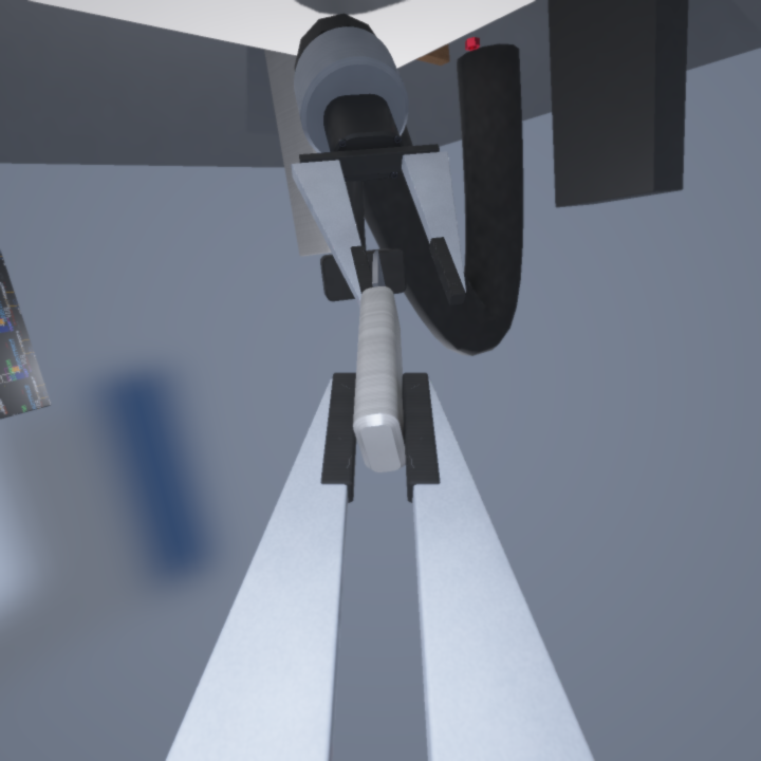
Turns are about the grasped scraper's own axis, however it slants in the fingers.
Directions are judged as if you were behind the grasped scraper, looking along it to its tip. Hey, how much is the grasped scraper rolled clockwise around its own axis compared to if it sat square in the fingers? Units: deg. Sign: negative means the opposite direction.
-10.7
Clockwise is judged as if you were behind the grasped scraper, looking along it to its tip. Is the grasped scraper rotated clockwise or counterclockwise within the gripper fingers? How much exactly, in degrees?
10.7 degrees counterclockwise
